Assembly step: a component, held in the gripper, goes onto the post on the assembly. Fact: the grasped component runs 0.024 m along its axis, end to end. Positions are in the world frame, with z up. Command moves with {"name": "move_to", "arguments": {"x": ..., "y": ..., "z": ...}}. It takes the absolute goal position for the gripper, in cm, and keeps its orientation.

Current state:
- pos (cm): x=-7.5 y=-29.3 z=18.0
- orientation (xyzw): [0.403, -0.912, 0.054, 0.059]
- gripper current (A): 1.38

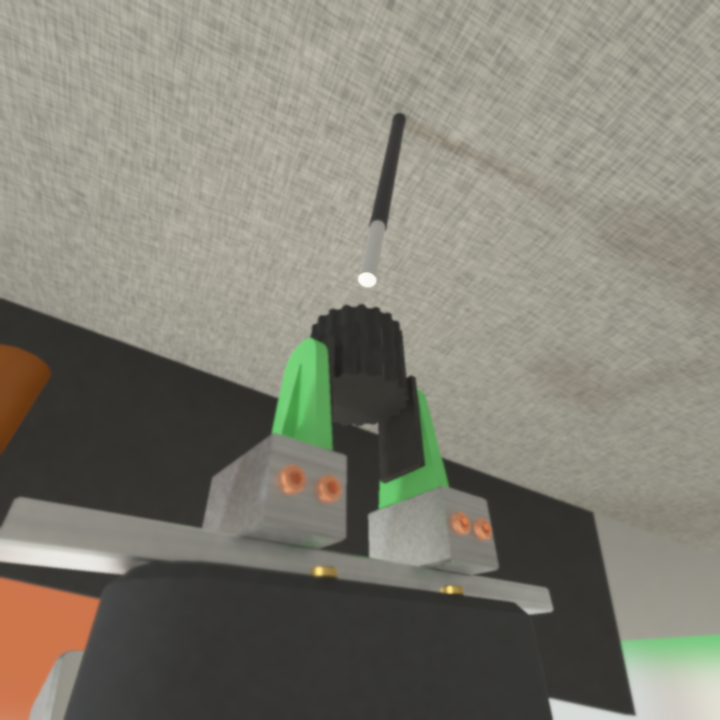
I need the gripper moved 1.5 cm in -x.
{"name": "move_to", "arguments": {"x": -9.0, "y": -29.3, "z": 18.0}}
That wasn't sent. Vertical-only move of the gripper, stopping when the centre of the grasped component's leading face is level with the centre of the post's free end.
{"name": "move_to", "arguments": {"x": -7.5, "y": -29.3, "z": 15.3}}
